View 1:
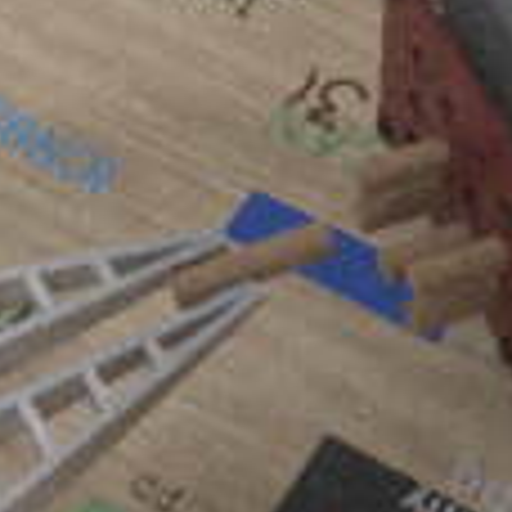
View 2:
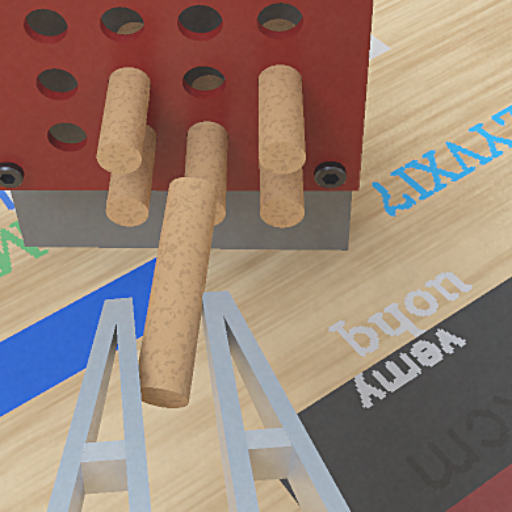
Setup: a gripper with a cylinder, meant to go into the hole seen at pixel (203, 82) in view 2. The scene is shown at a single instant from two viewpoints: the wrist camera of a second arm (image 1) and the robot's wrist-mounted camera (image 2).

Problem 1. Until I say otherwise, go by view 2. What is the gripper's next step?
Swing the cylinder's back end 5 degrees right and 13 degrees toward the camera, pivoting on its tip. Move the cylinder 0.6 mm right and 4.8 mm away from the camera. Then guide it straight in.
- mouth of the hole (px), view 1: (471, 202)
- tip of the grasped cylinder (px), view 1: (331, 235)
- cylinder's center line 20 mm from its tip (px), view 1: (230, 272)
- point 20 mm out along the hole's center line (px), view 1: (377, 234)
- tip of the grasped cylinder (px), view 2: (193, 190)
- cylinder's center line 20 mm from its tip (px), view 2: (173, 317)
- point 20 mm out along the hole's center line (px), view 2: (199, 166)
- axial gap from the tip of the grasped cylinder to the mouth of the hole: 29.5 mm
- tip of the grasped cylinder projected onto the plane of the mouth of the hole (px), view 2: (201, 60)
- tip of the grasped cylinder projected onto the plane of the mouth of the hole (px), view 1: (473, 187)

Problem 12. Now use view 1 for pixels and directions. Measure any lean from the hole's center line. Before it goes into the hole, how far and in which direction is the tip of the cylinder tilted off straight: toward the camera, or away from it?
14° toward the camera

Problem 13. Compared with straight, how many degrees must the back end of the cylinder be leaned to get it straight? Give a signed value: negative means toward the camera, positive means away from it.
-14°
